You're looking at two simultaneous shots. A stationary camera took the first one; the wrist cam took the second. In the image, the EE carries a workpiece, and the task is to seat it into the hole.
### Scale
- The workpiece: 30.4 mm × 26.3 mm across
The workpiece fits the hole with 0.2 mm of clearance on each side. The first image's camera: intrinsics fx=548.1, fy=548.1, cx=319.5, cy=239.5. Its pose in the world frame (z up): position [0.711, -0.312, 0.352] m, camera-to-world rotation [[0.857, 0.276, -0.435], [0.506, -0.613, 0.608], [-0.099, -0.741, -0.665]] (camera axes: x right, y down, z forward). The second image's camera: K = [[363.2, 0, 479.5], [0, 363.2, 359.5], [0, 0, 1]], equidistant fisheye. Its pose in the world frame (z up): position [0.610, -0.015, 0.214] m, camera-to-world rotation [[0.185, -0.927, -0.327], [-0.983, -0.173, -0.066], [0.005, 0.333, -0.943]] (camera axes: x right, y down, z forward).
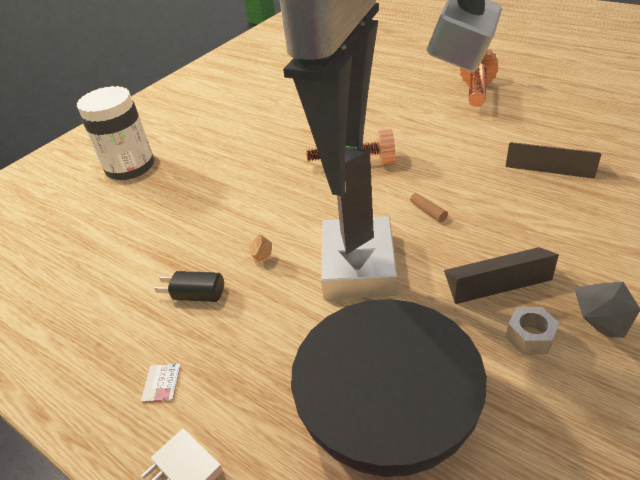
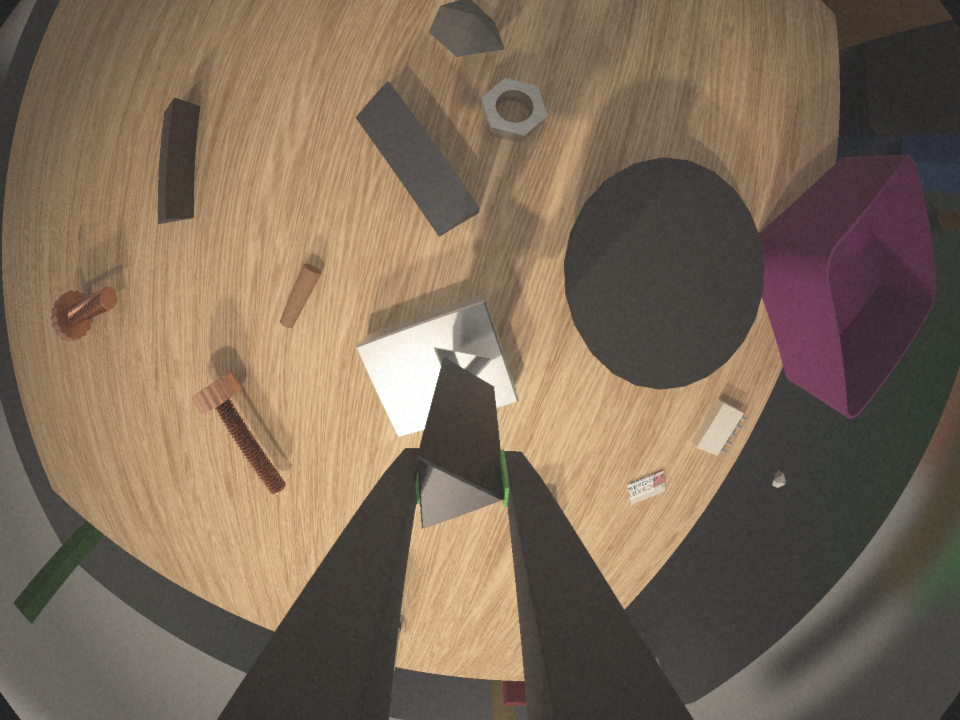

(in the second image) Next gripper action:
Turn the workpiece 21.4 degrees anticlockwise, as seen from its rear end. Shift the workpiece 0.9 mm to the left and 1.8 mm nearer to the camera. Then push it straight in.
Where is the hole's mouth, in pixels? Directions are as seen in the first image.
(357, 256)
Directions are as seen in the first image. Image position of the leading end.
(353, 241)
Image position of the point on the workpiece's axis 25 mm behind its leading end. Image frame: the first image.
(351, 218)
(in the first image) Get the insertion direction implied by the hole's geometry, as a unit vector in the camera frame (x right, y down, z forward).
[0.10, 0.74, 0.66]
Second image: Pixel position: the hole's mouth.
(460, 368)
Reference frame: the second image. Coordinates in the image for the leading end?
(460, 384)
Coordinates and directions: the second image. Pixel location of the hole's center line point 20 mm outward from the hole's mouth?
(458, 382)
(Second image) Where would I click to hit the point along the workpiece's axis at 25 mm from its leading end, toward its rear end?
(457, 406)
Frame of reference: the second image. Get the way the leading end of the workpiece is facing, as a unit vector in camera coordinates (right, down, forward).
[-0.01, -0.33, 0.94]
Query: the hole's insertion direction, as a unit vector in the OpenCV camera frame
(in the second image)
[-0.01, -0.33, 0.94]
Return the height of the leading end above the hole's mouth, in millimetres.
17.8
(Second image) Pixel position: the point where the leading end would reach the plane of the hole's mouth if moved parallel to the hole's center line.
(461, 371)
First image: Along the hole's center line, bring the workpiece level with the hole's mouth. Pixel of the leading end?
(354, 257)
